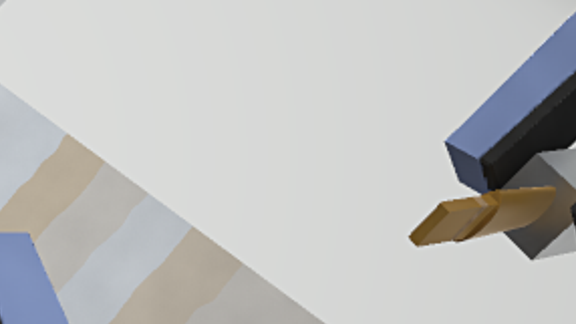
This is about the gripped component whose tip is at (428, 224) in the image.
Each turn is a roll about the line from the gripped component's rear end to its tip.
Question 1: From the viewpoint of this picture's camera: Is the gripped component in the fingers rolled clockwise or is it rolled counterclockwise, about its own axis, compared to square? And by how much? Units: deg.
Clockwise, 17°
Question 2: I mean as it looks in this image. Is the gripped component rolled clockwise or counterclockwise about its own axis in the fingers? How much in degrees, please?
Clockwise, 17°
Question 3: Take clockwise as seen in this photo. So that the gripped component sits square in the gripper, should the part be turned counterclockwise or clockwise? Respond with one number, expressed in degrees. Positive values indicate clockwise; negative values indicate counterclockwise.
-17
